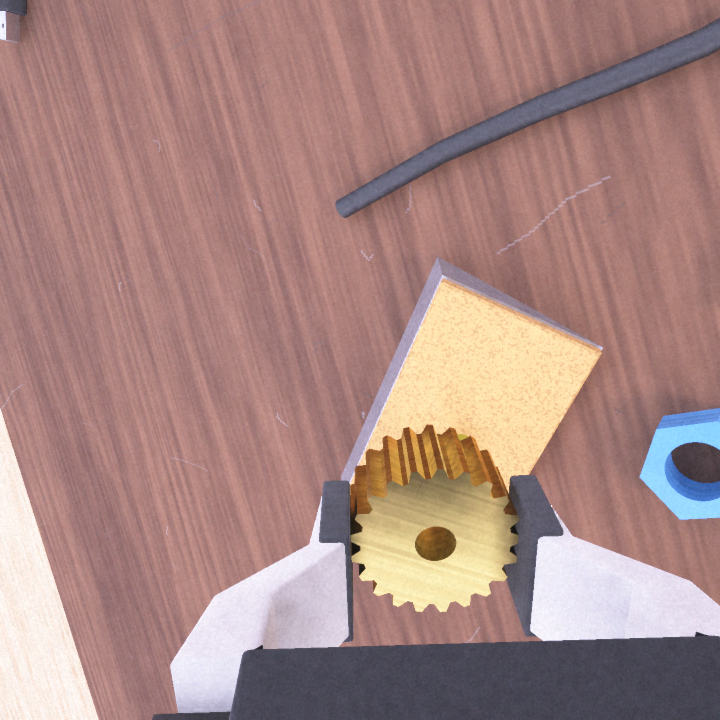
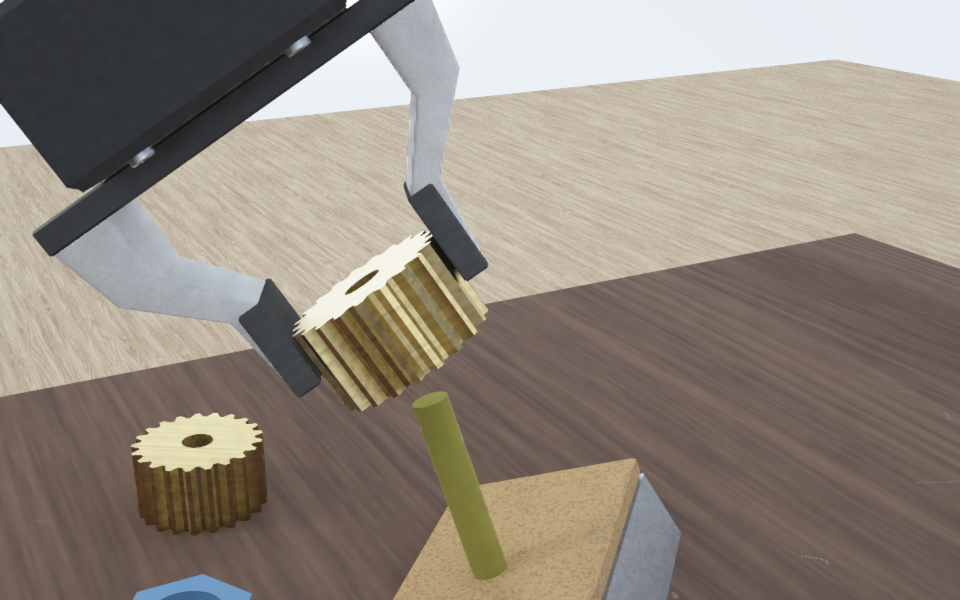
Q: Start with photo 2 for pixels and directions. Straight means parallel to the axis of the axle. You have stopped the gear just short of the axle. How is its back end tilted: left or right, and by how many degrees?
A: Left, 16.2°
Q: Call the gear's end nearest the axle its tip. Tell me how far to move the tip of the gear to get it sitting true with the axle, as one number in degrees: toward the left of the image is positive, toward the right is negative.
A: 16.2°
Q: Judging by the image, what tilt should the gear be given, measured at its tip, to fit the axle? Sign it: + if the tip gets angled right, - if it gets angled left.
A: -16.2°
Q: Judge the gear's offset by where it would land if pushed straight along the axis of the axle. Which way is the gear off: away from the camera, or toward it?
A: toward
